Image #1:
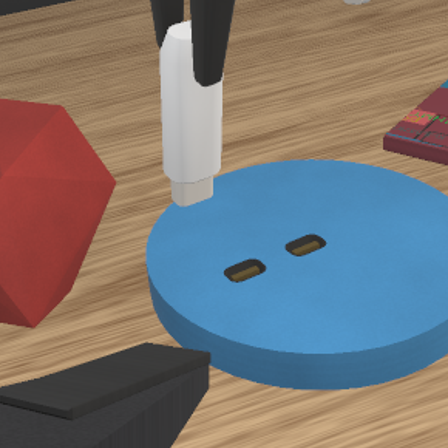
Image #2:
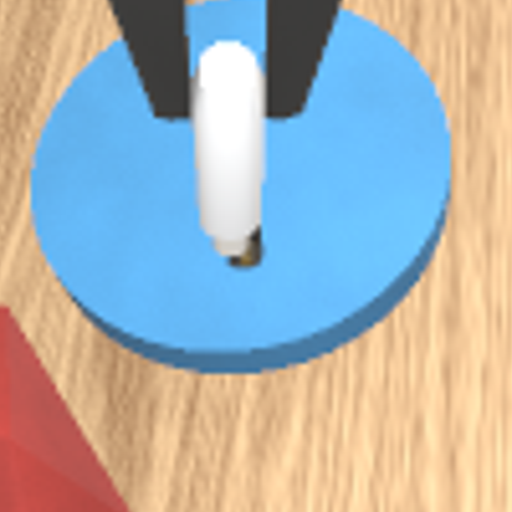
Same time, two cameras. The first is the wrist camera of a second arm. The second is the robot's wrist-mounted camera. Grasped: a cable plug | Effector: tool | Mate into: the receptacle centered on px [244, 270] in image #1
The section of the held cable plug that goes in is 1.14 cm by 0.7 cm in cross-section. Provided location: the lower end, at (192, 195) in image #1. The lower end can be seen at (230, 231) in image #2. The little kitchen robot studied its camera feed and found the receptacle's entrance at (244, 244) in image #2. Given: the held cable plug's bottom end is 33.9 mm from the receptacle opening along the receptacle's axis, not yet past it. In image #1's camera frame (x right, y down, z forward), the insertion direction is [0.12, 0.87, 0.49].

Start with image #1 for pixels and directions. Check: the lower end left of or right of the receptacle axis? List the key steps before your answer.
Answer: Lower end at (192, 195), receptacle at (244, 270)
Gap along the axis ≈ 33.9 mm
Pushed straight in, it lands at (202, 292)
Its miss has a component of 44.5 px left
Scale that way ≈ 3.33 px/mm
Offset = 44.5 / 3.33 = 13.4 mm
Answer: left
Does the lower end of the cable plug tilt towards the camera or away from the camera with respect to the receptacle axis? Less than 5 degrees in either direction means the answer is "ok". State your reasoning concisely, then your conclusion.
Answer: Lower end at (192, 195)
30 mm back along its center line: (191, 103)
If it were straight, that would be at (182, 97)
The difference has a component of 6.1 px towards the camera
At about 1.63 px/mm, that's 6.1 / 1.63 = 3.7 mm
Its upper end leans asin(3.7 / 30) = 7° that way, so its lower end points away from the camera
Answer: away
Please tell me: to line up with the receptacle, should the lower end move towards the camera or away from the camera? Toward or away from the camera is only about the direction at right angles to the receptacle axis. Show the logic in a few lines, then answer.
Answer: Image #1: lower end at (192, 195), receptacle at (244, 270)
Image #2: lower end at (230, 231), receptacle at (244, 244)
Let g be the gap along the axis, d the offset away from image #1's camera, and s the offset to the right in image #1
s ≈ -13.4 mm
In image #1 it looks 21.2 mm out along the axis: 0.8 g + 0.6 d + 0.02 s = 21.2
In image #2 it looks -1.9 mm across the axis (right is positive): -0.75 d + 0.67 s = -1.9
Solving: g = 33.9 mm, d = -9.4 mm
Answer: away
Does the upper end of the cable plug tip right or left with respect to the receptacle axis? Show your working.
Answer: Lower end at (192, 195)
30 mm back along its center line: (191, 103)
If it were straight, that would be at (182, 97)
The difference has a component of 9.4 px right
At about 3.91 px/mm, that's 9.4 / 3.91 = 2.4 mm
Its upper end leans asin(2.4 / 30) = 5° that way, so its lower end points left
Answer: right
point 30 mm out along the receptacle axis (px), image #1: (239, 186)
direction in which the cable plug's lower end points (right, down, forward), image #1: [0.04, 0.80, 0.60]
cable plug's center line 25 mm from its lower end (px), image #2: (229, 160)
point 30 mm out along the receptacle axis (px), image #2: (223, 175)
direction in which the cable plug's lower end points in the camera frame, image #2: [0.03, 0.50, 0.87]
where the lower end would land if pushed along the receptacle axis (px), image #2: (254, 305)
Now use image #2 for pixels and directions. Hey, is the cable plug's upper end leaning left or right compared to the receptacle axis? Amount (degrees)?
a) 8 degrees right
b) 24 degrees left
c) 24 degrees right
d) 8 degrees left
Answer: a
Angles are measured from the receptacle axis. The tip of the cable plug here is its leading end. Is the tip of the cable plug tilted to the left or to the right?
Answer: The tip is tilted to the left.
